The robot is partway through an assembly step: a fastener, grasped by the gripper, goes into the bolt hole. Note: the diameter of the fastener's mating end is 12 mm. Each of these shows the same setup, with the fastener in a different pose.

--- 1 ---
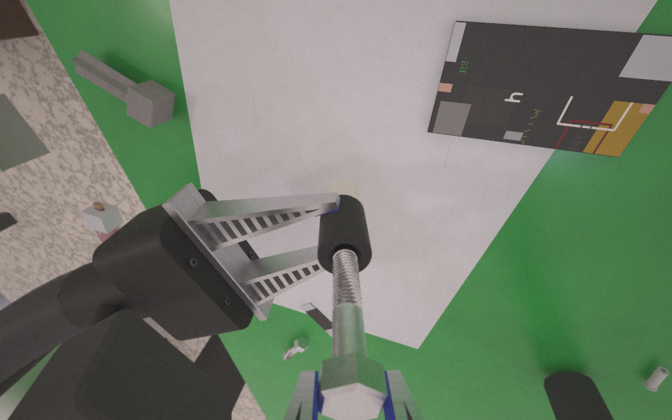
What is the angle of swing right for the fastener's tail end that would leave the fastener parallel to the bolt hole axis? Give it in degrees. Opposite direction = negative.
+0.3
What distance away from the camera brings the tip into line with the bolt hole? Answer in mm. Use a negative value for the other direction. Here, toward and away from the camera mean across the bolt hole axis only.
-0.1
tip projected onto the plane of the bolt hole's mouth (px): (344, 256)

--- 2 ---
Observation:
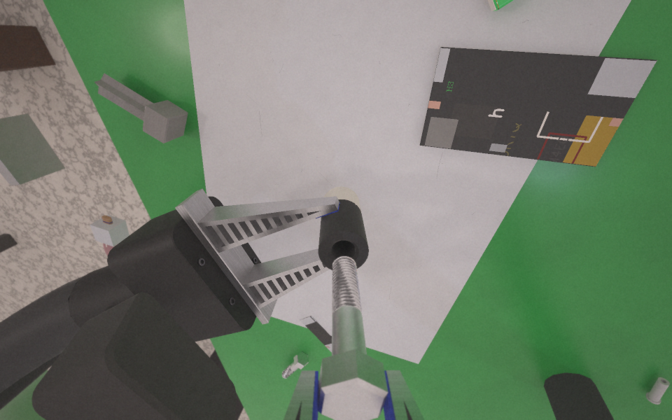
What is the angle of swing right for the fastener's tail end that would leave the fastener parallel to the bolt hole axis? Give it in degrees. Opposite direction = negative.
0.0
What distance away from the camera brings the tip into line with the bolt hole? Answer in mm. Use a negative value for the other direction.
0.0
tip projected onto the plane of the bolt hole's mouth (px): (343, 252)

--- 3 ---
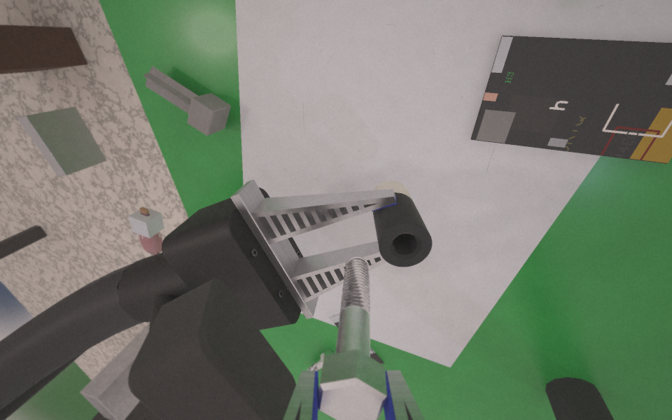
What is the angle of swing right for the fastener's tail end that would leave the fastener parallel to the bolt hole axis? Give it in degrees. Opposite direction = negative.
+3.2
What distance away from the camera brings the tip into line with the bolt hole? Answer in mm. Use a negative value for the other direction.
-0.8
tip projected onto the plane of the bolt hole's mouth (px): (356, 255)

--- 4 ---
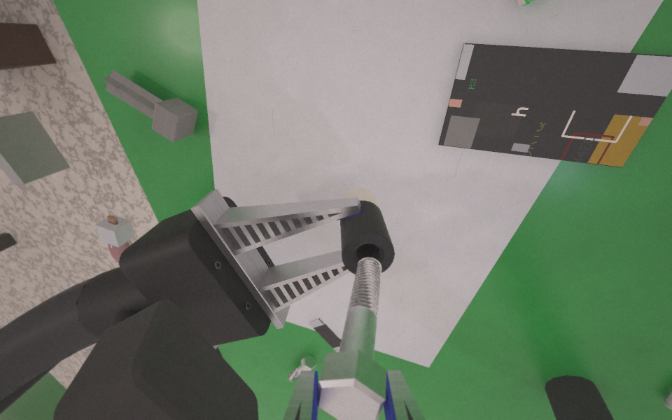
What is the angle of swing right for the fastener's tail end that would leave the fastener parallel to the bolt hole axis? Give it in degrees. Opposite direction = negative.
+11.8
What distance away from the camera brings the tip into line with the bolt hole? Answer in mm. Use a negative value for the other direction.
-1.7
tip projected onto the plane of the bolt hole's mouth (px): (368, 258)

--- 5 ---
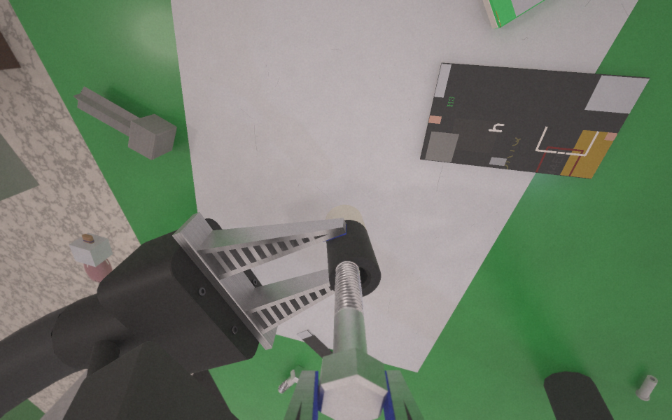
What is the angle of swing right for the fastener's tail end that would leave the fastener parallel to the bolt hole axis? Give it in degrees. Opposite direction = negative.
+4.5
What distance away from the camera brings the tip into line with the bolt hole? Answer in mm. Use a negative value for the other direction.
+6.6
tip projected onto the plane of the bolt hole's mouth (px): (347, 269)

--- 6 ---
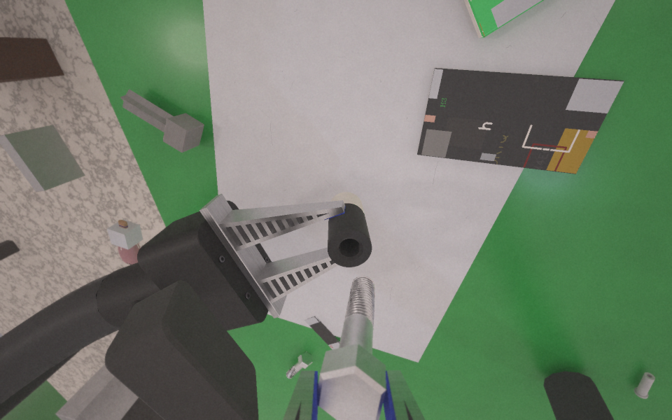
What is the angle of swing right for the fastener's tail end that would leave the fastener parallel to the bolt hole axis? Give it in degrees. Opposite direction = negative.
+8.0
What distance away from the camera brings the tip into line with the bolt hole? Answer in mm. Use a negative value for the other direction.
-3.3
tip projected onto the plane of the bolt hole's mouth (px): (358, 253)

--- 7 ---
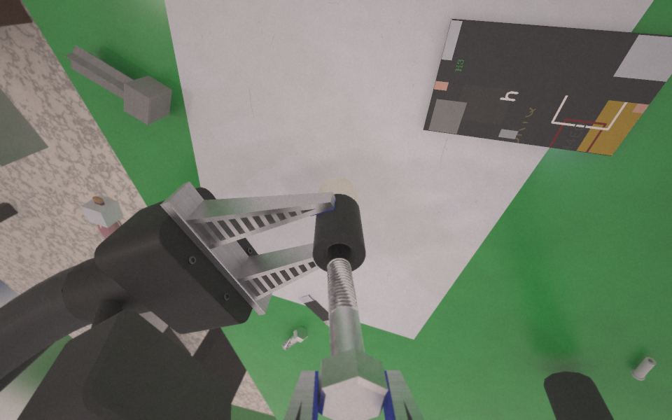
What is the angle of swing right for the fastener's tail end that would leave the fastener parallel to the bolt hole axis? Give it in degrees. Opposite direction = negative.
-2.7
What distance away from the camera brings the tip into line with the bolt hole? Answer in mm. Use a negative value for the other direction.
-3.2
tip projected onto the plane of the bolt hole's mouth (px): (338, 260)

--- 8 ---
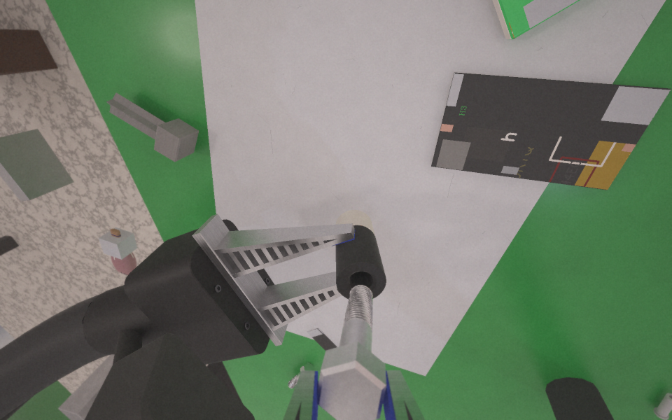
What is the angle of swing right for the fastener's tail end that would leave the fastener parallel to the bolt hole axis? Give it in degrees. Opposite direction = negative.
+5.9
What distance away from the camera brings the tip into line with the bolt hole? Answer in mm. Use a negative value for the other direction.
-1.5
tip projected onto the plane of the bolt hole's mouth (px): (359, 285)
